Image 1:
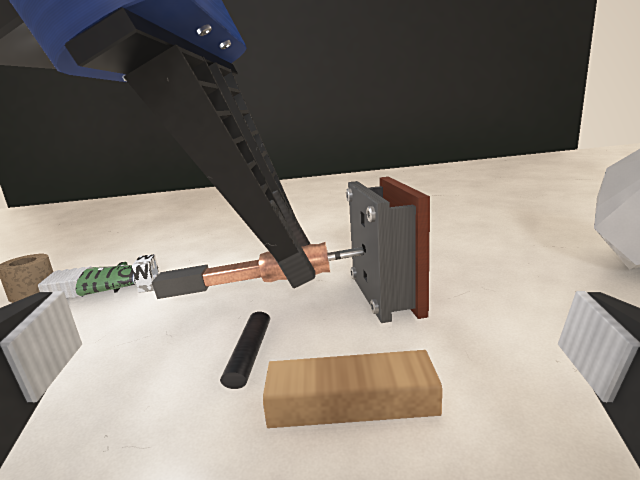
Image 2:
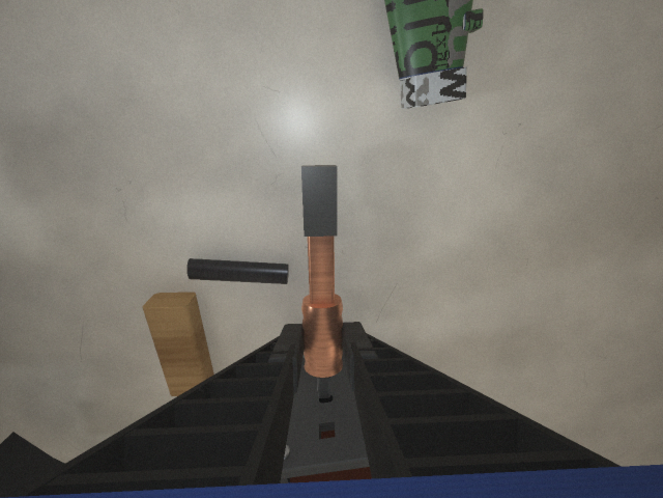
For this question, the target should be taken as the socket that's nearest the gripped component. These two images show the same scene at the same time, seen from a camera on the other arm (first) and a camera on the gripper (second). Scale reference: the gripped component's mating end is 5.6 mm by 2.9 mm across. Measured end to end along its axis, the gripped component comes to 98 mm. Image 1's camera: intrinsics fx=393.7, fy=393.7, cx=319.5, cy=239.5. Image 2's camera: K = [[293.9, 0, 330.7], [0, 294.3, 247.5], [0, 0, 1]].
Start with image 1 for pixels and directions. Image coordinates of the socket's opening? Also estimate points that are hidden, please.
(363, 248)

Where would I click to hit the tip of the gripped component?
(363, 250)

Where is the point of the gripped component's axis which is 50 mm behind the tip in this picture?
(257, 268)

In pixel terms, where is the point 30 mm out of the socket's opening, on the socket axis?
(299, 256)

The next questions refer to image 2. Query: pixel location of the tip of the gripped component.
(324, 396)

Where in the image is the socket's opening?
(326, 399)

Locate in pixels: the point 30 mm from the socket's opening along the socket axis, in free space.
(313, 346)

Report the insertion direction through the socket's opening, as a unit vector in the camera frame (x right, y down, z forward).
[0.16, 0.90, 0.41]

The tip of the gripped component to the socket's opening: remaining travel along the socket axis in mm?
0.5 mm

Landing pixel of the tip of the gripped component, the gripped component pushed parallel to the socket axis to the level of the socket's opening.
(324, 397)

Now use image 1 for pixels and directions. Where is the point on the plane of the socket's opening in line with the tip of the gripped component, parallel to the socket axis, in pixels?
(364, 250)

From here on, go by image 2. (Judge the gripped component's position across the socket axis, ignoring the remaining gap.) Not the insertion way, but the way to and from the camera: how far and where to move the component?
1.2 mm closer to the camera

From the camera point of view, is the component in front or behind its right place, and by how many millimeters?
Behind, 1.2 mm

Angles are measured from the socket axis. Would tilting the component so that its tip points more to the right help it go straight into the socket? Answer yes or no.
yes

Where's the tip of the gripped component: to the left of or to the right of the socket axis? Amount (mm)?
Left, 0.5 mm

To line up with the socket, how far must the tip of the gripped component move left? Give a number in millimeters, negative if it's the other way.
-0.5

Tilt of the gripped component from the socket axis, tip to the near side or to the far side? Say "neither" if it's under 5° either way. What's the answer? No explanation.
neither

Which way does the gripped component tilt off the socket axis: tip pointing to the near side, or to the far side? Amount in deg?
Near side, 4°

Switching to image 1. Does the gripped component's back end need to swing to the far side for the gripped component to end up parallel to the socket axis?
No

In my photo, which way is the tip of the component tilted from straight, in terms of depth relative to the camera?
Toward the camera
